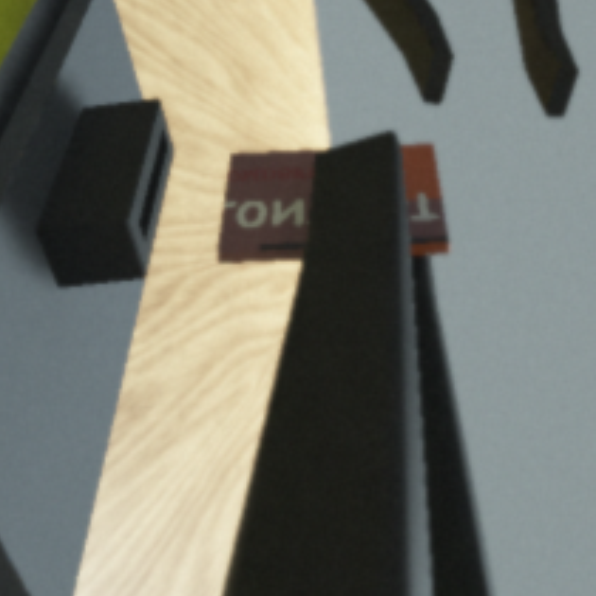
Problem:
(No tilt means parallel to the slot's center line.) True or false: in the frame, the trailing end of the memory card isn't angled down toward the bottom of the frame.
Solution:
False

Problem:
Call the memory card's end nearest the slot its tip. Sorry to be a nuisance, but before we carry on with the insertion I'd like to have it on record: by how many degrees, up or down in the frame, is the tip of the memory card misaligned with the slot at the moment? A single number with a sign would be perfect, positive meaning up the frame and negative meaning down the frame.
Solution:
+4°

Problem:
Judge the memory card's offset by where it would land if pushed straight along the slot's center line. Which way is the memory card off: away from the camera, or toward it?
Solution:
toward

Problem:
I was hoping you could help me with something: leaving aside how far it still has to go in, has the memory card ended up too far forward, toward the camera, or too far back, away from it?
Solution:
forward

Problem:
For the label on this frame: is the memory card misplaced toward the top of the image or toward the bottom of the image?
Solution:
Bottom

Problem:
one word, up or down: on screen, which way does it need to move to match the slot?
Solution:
up

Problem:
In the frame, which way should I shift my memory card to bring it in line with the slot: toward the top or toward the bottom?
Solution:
top

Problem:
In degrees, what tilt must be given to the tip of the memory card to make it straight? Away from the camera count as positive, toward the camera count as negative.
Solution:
+3°

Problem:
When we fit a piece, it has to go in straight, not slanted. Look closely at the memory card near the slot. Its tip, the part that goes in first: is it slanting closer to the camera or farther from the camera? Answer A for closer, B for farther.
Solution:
A

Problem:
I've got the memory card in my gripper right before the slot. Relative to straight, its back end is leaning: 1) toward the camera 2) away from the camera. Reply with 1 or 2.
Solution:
2
